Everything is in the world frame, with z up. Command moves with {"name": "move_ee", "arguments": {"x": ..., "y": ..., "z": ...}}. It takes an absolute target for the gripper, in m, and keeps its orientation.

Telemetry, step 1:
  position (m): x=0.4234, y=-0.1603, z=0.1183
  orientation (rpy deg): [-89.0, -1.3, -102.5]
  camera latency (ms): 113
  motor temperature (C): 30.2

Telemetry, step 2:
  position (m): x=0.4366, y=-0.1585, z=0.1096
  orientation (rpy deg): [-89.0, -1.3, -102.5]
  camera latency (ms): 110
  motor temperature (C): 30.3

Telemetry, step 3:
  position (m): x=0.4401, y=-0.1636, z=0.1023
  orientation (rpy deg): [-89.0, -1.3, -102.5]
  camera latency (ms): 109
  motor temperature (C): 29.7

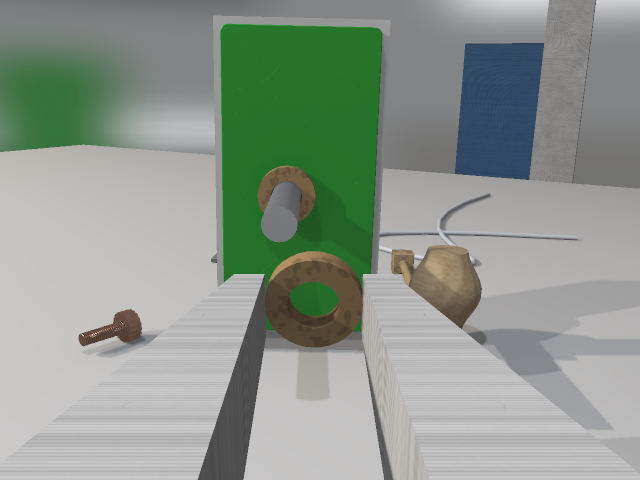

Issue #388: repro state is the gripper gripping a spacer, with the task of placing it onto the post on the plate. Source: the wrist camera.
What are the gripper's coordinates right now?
x=0.4401, y=-0.1636, z=0.1023
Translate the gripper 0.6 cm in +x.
{"name": "move_ee", "arguments": {"x": 0.4461, "y": -0.1636, "z": 0.1023}}
